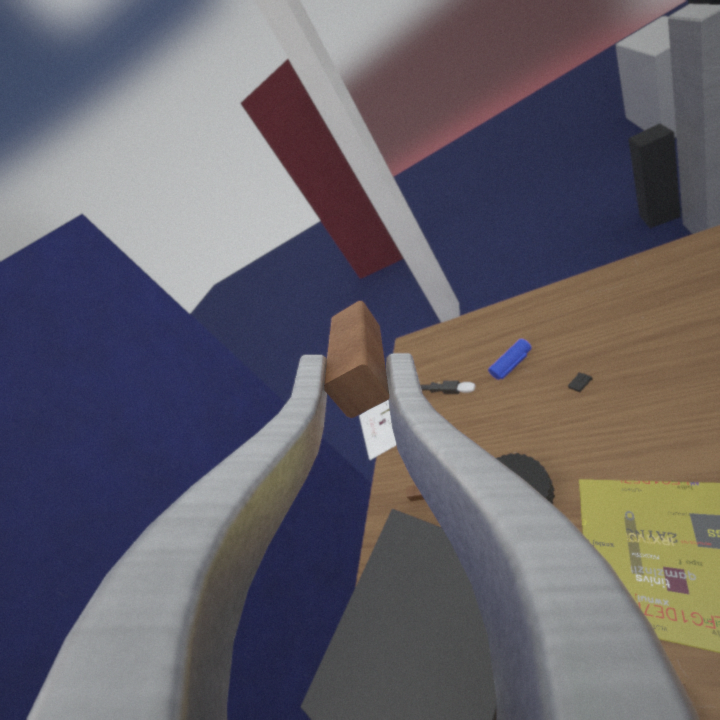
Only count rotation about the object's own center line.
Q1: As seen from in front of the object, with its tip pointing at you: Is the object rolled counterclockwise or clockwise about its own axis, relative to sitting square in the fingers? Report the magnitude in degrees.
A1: clockwise, 32 deg
